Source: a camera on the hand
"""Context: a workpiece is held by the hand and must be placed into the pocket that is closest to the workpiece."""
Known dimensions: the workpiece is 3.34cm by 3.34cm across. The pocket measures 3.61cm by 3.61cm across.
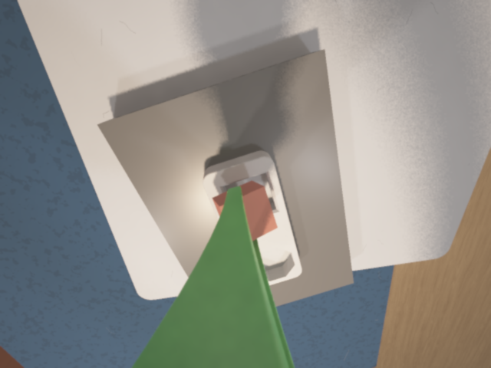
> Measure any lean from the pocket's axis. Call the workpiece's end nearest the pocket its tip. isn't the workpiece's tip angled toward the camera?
no

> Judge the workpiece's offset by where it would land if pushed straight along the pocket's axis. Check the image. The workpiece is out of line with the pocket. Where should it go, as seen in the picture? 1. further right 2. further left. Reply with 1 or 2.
1

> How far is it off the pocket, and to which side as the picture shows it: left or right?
10.4 mm to the left

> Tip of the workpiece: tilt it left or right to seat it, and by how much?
Right by 16°

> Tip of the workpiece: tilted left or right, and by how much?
Left by 16°

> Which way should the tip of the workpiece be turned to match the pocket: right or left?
Right
